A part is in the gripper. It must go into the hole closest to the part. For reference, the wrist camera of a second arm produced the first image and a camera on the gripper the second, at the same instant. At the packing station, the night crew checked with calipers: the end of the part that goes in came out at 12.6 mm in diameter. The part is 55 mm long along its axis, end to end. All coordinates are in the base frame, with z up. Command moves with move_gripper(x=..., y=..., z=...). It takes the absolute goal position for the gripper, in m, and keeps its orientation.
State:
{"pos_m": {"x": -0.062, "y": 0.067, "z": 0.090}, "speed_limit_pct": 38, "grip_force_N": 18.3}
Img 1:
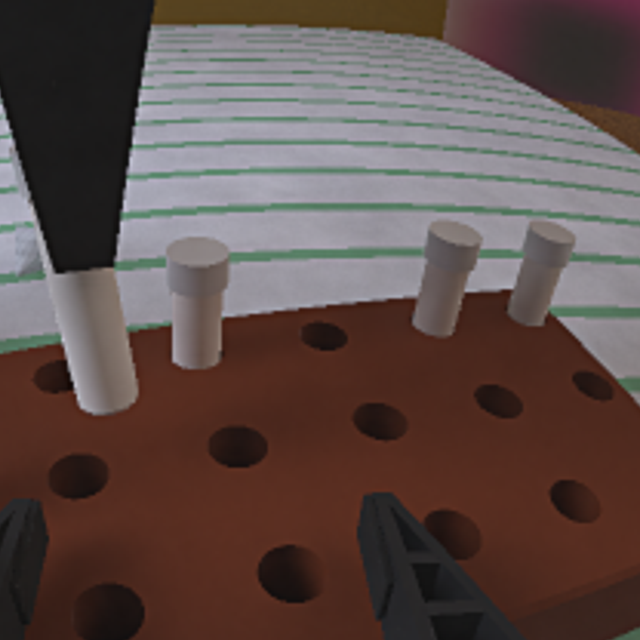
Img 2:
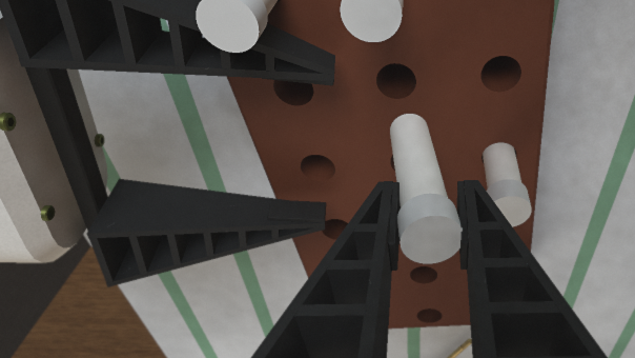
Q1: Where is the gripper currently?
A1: {"x": -0.062, "y": 0.067, "z": 0.090}
